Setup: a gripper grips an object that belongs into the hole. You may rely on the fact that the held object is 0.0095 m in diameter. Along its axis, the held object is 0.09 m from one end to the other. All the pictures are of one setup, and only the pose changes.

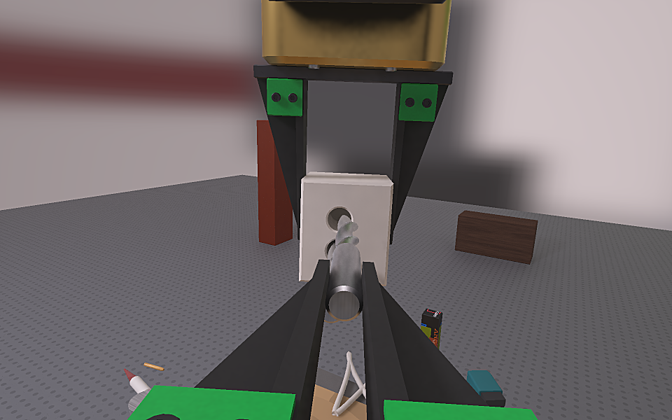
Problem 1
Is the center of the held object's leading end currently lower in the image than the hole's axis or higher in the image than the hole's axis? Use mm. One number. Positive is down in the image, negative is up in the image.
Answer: -0.2
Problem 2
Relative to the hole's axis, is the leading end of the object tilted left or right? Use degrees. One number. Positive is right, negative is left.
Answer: 0
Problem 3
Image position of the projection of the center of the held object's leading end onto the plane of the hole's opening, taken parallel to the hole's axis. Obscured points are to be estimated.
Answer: [348, 219]

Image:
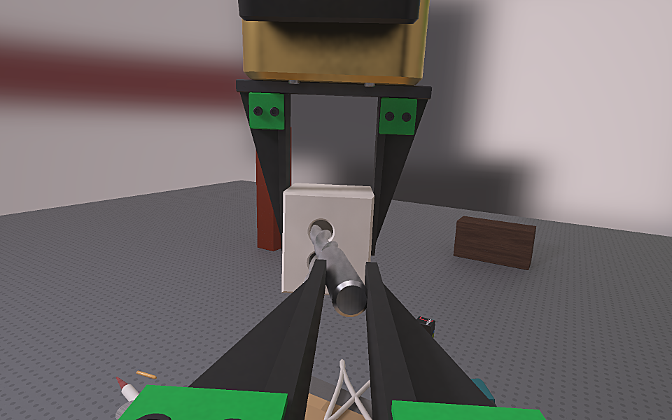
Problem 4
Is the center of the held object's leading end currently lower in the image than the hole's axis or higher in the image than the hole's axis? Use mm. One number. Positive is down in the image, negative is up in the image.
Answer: -1.8
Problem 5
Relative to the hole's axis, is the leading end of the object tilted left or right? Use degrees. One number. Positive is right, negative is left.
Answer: -10
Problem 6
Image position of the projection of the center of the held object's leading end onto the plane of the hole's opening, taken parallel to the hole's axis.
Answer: [320, 228]

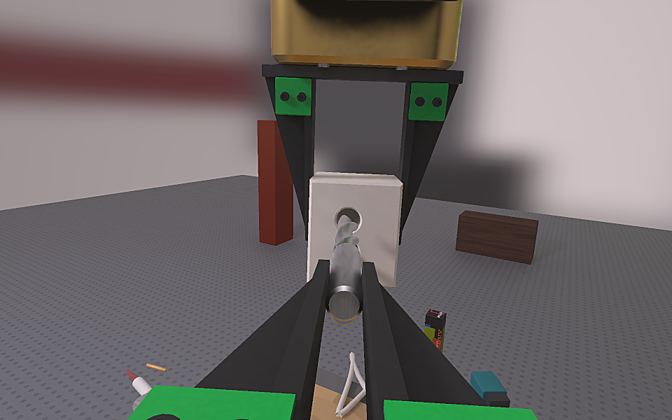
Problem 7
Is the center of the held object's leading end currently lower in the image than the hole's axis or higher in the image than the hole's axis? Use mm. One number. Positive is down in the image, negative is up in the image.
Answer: 0.0
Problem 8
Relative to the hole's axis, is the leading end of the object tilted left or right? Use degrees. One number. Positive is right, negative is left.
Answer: 0
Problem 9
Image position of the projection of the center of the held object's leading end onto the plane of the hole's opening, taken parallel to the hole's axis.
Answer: [348, 220]
